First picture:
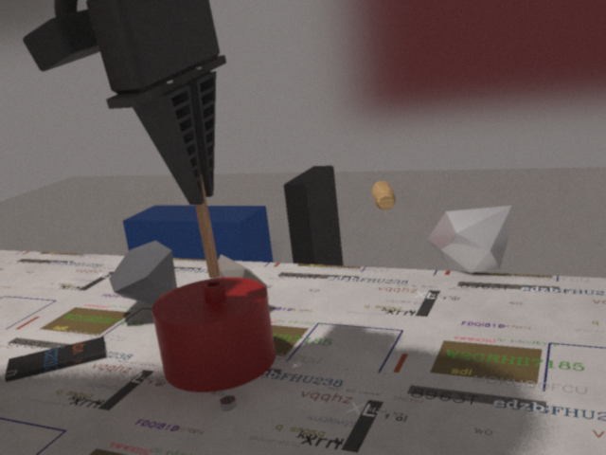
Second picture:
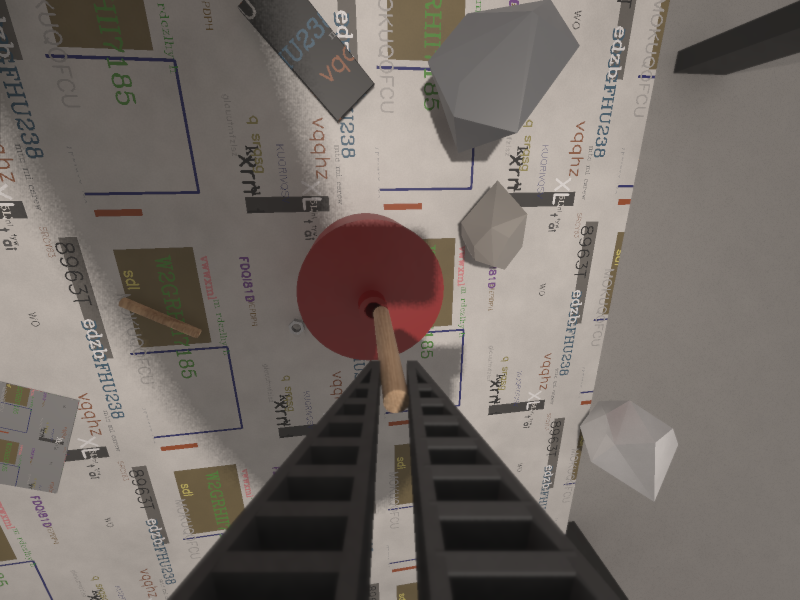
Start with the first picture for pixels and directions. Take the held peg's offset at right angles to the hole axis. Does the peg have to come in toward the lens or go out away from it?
in

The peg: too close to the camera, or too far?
Too far

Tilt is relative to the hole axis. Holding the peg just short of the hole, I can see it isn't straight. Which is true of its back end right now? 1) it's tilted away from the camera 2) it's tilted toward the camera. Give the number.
2

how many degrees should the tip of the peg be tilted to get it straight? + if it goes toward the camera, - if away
+2°

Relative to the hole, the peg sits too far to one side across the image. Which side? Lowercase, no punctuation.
right

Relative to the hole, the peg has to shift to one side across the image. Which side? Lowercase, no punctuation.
left
